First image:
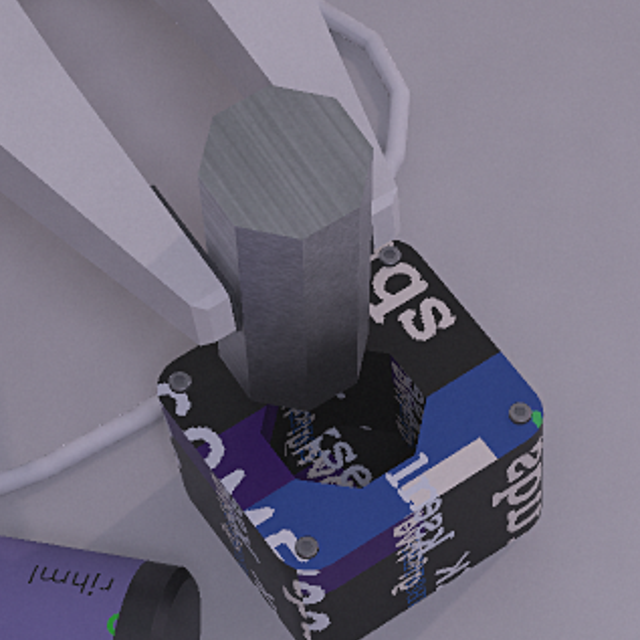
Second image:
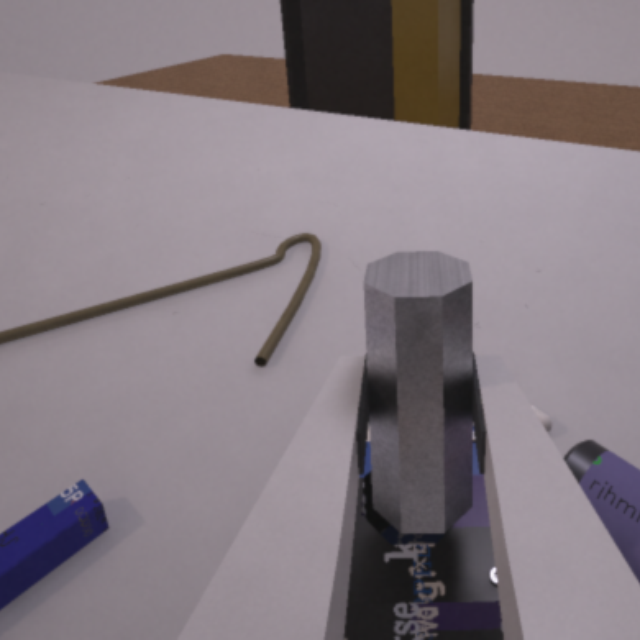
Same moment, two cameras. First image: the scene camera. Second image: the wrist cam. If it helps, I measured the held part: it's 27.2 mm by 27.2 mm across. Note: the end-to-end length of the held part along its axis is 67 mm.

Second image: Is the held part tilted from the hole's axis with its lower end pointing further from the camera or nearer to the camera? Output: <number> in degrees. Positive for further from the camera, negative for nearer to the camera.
-7
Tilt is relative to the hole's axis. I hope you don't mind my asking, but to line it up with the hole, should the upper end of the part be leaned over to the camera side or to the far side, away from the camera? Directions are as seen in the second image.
Camera side
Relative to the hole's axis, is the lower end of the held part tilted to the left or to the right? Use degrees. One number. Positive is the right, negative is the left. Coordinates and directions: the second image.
0
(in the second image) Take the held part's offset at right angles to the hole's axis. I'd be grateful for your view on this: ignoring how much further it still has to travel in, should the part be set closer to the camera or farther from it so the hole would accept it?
farther
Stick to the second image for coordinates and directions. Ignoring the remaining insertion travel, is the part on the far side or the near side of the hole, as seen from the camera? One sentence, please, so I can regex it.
It is on the near side.
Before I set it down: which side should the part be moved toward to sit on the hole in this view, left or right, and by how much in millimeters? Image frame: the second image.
Left, 2.9 millimeters
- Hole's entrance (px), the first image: (343, 415)
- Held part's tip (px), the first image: (294, 343)
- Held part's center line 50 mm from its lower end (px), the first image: (288, 212)
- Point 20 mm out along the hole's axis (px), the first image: (336, 362)
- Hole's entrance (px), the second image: (412, 493)
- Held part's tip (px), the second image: (422, 490)
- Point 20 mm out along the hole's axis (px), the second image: (411, 444)
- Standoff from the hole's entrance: 14.9 mm
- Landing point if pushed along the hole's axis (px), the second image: (422, 528)
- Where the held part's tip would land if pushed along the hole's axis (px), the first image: (301, 383)
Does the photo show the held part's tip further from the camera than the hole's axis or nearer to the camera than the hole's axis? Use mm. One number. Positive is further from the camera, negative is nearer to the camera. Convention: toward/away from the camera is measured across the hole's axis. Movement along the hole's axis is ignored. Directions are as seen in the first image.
8.8
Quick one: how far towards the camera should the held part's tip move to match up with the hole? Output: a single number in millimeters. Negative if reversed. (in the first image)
8.8
